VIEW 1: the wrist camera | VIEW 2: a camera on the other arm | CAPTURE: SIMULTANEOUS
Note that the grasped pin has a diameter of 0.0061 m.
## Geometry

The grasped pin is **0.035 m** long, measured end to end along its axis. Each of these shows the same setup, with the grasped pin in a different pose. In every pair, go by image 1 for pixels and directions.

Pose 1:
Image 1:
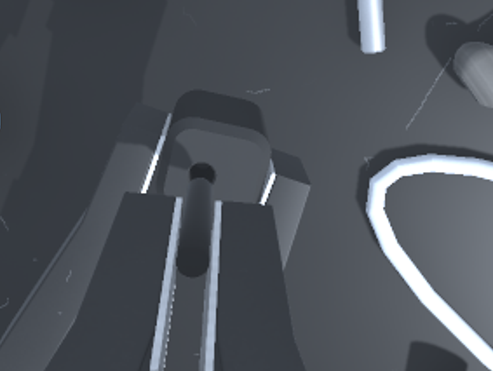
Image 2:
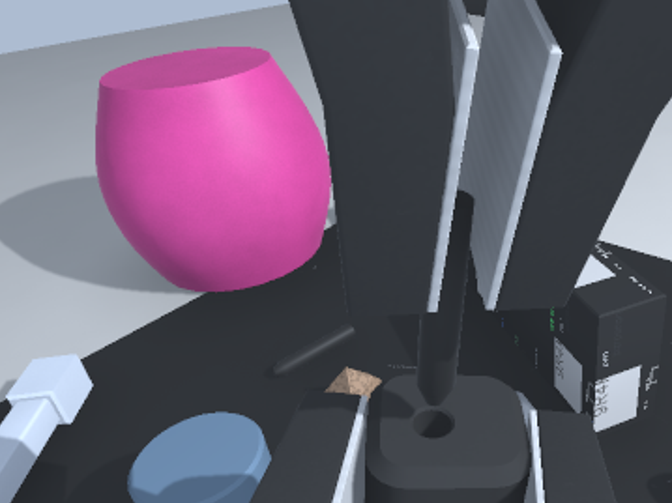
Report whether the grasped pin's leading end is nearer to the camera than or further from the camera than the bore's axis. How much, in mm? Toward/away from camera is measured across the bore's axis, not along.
0.0 mm
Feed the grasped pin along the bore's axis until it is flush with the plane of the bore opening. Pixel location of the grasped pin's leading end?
(201, 175)

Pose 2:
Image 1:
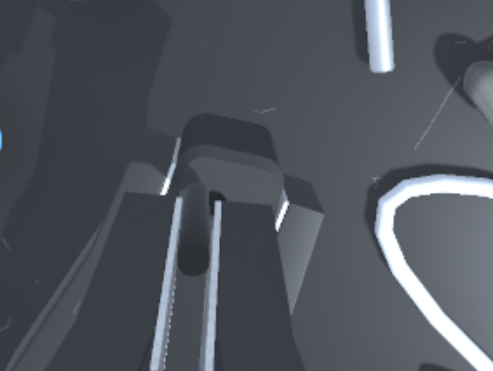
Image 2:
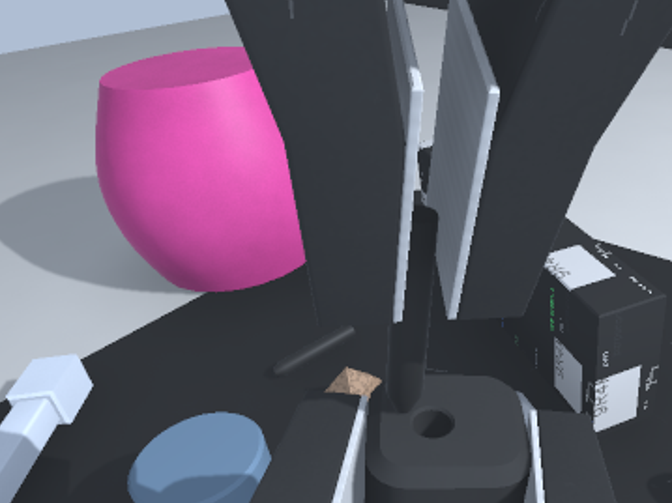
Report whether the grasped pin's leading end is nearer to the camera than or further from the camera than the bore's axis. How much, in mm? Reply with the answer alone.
3.8 mm nearer
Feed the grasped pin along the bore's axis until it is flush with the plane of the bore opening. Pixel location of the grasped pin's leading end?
(196, 188)

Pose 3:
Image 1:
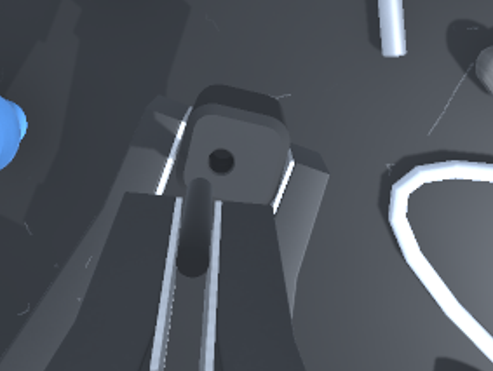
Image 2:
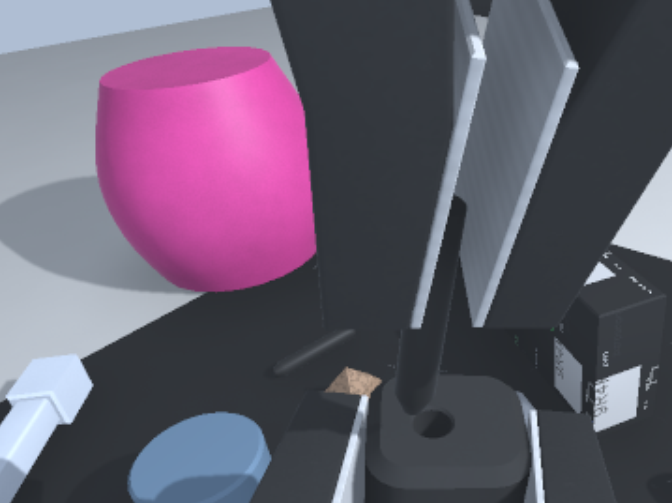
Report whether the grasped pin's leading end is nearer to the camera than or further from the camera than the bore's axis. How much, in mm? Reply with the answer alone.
4.0 mm further
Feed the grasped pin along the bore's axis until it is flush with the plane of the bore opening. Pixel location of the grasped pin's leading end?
(203, 173)

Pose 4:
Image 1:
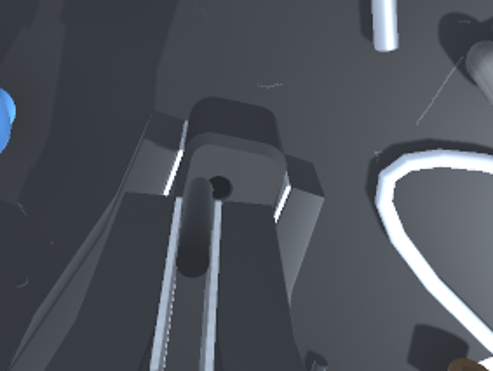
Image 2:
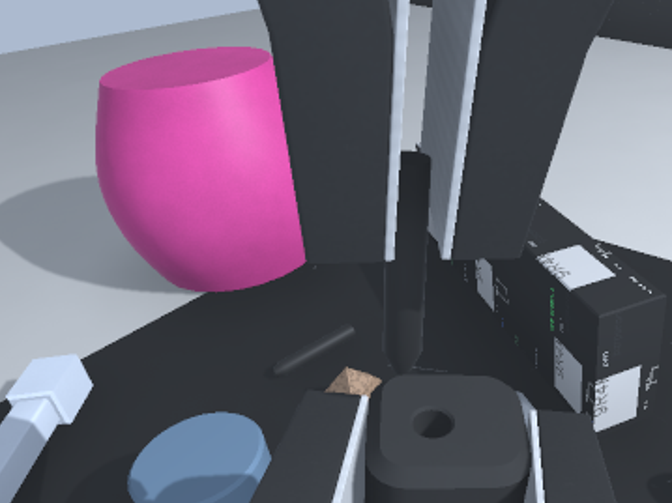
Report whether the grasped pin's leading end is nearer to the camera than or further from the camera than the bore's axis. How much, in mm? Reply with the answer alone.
5.2 mm nearer
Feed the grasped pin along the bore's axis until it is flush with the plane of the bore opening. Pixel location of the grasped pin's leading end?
(201, 168)

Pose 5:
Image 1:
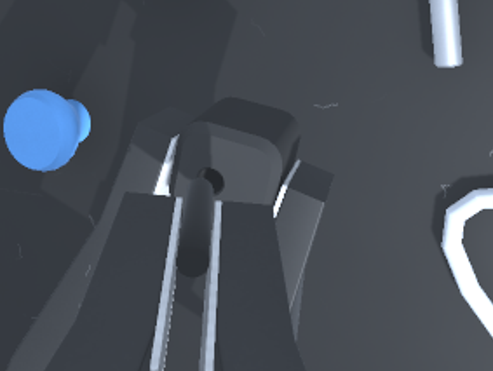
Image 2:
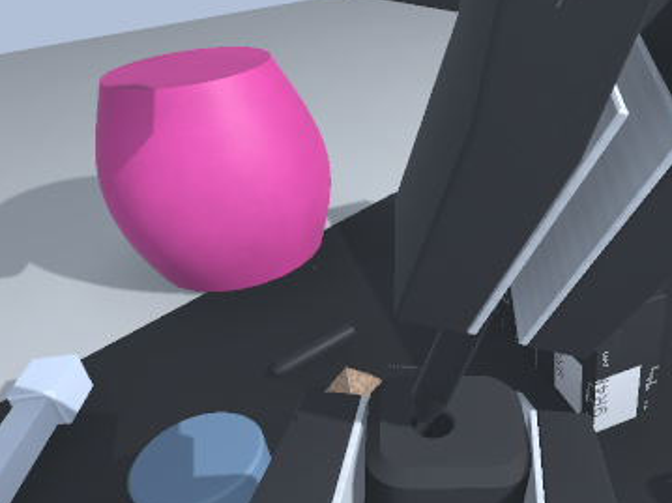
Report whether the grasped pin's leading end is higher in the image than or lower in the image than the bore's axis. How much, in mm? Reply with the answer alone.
0.0 mm
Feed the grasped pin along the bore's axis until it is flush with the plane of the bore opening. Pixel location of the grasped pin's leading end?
(202, 181)

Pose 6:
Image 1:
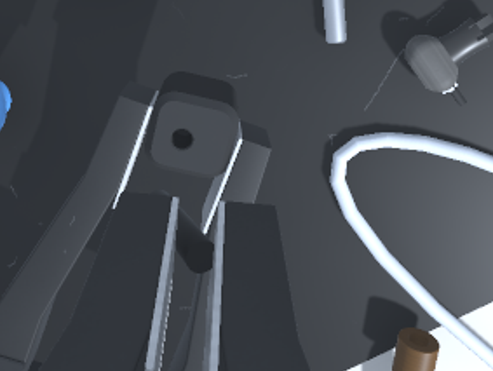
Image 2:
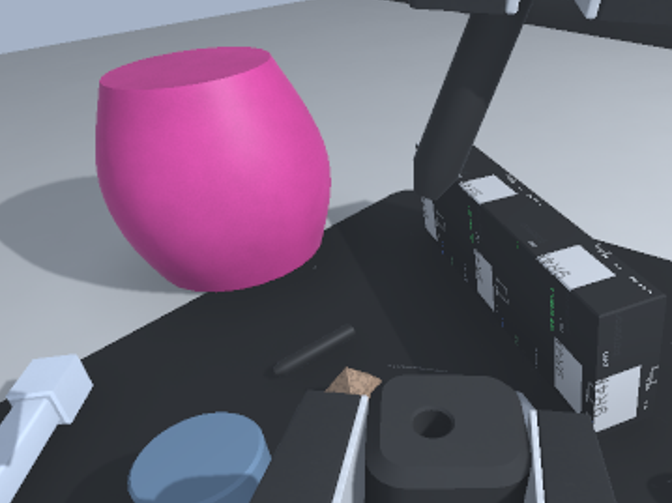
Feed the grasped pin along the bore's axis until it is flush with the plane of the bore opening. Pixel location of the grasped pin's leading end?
(170, 139)
